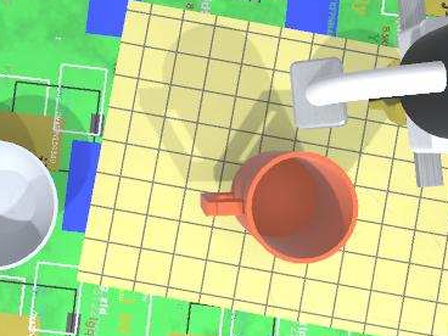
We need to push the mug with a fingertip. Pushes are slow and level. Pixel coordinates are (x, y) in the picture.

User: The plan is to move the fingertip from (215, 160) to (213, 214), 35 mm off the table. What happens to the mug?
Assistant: It slides, and turns counterclockwise by about 35° (seen from above).
